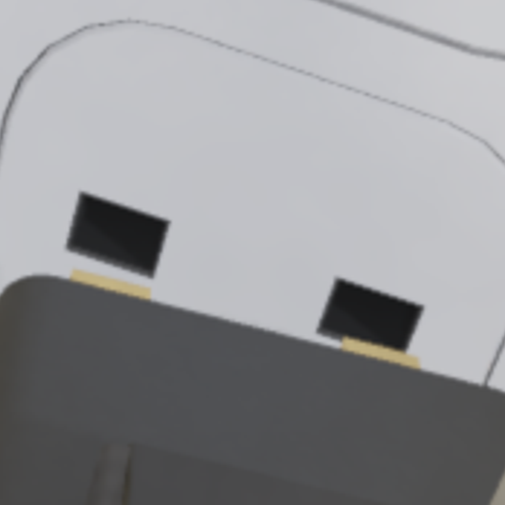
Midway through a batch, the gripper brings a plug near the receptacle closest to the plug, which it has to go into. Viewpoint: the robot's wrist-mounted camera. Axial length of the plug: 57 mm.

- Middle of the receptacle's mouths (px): [244, 278]
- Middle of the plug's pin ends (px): [241, 331]
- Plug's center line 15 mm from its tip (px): [236, 440]
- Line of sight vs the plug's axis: 32°
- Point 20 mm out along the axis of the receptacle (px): [211, 398]
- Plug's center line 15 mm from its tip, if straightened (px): [216, 427]
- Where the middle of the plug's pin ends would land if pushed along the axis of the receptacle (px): [255, 279]
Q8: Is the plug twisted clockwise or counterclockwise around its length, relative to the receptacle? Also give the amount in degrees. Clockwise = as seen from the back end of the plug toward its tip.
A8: Counterclockwise, 1°
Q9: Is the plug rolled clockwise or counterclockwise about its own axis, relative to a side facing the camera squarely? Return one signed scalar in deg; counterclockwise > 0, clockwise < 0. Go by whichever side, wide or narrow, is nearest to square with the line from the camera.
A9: -14
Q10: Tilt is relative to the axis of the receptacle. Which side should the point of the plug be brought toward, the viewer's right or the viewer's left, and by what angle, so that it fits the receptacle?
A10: The viewer's right, 7°
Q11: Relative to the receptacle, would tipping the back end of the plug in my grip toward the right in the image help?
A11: No
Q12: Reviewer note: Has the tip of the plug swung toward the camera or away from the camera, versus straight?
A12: The tip has swung 3° toward the camera.
